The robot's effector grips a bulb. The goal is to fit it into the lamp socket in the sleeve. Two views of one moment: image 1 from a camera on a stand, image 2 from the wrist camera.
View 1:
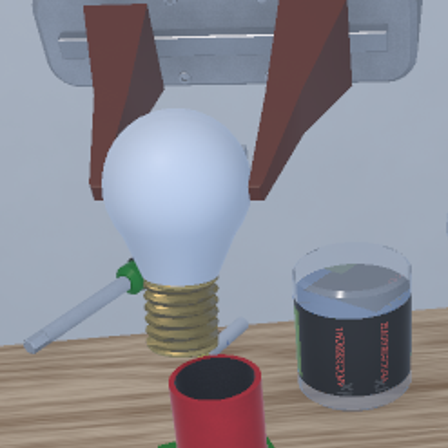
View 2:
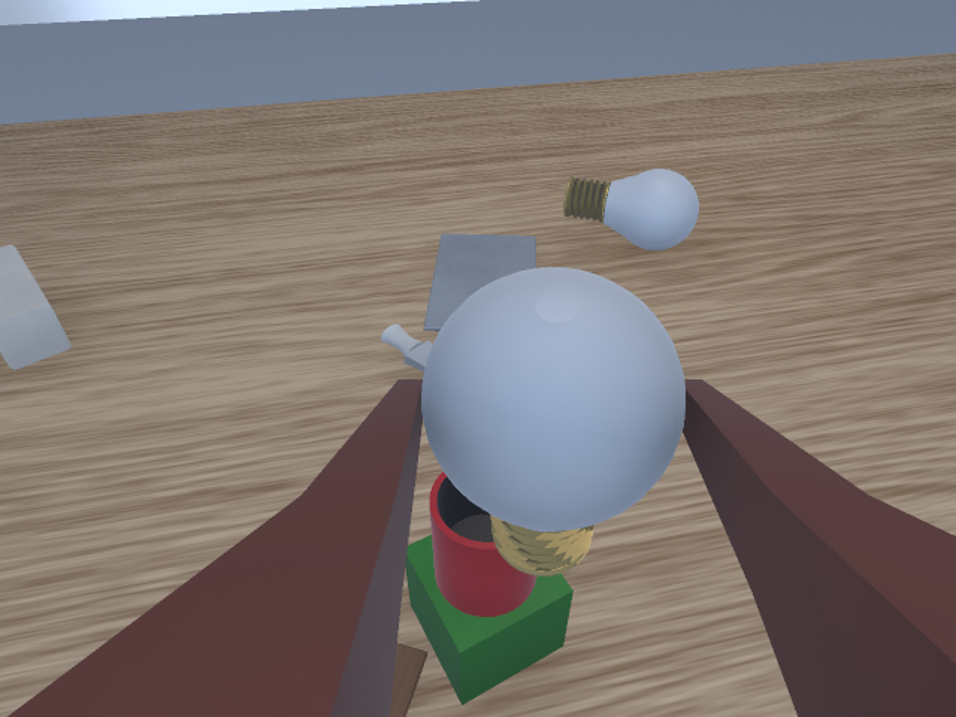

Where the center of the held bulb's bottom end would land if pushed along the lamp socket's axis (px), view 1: (184,357)

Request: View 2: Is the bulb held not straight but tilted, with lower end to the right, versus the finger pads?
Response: Yes

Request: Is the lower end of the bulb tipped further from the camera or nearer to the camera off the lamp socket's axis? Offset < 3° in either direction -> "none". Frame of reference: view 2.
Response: Further
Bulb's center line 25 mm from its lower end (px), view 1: (180,276)

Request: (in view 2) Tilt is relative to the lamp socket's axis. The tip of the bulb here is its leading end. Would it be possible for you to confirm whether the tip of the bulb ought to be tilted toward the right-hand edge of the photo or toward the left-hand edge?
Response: It ought to be tilted toward the left-hand edge.

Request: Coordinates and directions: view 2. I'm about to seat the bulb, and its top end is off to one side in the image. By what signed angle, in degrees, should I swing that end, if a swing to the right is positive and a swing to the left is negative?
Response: 2°
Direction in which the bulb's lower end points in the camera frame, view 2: [0.04, 0.65, 0.76]
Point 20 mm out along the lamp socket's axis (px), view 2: (487,450)
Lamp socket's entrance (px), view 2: (486,498)
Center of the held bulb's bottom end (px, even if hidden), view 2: (541,529)

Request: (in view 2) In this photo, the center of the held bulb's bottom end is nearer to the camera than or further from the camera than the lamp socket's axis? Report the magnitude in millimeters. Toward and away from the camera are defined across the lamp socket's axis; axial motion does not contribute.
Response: Nearer, 12 mm

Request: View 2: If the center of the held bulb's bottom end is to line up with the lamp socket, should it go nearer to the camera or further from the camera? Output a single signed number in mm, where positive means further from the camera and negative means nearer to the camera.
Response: 12
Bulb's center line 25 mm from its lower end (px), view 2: (544,480)
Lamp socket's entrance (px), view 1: (214,378)
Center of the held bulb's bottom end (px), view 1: (182,345)

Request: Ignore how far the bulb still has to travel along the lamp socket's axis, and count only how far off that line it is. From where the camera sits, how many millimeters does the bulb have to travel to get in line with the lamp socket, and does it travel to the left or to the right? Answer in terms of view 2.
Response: 15 mm, to the left

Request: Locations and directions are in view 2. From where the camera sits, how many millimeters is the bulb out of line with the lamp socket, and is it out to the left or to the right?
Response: 15 mm, to the right
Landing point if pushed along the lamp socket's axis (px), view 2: (539,540)
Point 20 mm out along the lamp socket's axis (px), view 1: (209,327)

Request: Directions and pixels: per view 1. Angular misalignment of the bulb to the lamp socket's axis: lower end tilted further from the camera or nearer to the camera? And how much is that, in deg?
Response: Nearer, 8°

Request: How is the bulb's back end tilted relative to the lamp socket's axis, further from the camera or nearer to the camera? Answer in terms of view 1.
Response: Further
